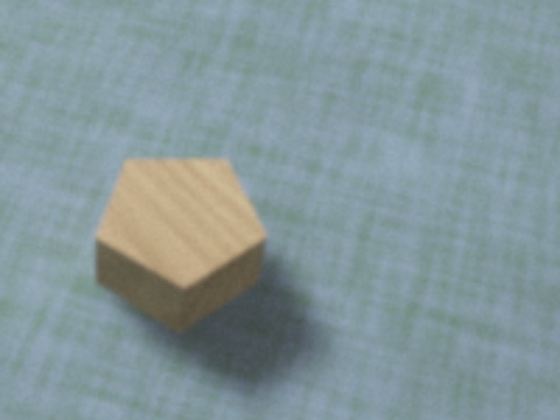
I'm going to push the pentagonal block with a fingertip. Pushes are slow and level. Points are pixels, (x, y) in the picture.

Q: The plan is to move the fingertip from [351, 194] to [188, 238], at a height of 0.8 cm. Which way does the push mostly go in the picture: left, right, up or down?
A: left

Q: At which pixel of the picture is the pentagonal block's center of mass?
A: [177, 238]

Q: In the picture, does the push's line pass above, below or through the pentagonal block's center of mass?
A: Through it

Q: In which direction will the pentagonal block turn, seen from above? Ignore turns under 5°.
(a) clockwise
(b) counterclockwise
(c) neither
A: c
